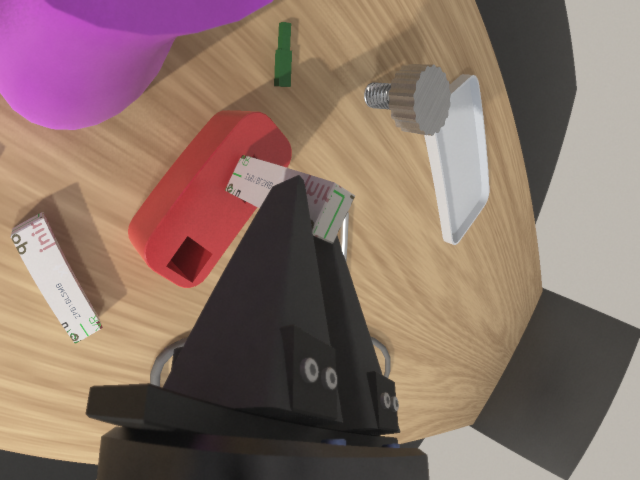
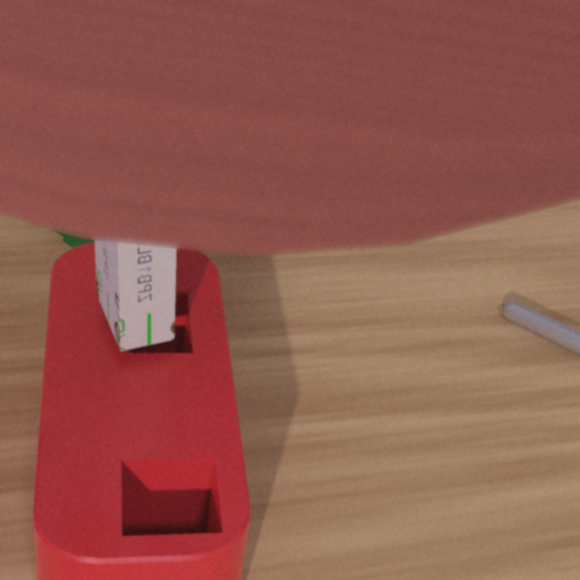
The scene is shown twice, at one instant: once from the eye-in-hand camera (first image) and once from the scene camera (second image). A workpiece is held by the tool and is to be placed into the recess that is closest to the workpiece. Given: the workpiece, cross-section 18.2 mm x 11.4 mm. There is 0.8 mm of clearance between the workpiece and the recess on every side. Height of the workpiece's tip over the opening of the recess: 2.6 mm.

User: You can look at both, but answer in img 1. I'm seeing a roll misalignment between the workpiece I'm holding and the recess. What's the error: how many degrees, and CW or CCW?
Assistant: 15° CCW
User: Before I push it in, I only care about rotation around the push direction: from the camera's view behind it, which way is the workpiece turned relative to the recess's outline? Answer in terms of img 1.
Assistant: Counterclockwise
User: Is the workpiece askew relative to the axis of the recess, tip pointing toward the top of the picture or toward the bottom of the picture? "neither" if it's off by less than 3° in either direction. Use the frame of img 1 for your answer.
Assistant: neither
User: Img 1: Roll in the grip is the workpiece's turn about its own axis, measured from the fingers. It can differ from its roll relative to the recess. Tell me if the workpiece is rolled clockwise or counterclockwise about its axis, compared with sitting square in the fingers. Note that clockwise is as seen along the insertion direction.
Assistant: Counterclockwise
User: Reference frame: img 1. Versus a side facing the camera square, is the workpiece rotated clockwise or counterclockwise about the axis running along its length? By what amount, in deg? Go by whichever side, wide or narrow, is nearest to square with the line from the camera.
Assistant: Clockwise, 4°
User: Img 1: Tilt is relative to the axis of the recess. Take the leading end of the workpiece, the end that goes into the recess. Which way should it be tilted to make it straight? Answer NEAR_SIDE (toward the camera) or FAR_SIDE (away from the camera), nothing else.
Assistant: NEAR_SIDE
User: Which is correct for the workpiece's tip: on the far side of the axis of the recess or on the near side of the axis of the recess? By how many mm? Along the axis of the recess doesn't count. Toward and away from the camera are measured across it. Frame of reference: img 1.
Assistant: Near side, 6 mm
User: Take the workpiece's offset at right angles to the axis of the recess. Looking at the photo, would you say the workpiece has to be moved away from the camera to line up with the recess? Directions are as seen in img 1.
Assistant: Yes
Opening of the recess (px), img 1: [249, 179]
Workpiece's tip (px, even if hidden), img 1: [242, 177]
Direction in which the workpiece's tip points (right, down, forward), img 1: [-0.62, -0.32, 0.71]
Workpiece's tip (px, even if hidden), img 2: [134, 318]
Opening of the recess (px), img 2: [160, 320]
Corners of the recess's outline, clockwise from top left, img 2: [129, 291], [187, 292], [193, 351], [130, 351]
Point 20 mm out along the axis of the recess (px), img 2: [164, 245]
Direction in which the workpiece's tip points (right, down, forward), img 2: [-0.09, 0.76, 0.65]
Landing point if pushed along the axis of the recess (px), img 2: [134, 328]
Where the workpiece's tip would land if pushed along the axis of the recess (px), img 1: [239, 176]
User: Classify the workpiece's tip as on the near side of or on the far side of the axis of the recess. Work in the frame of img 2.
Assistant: Near side
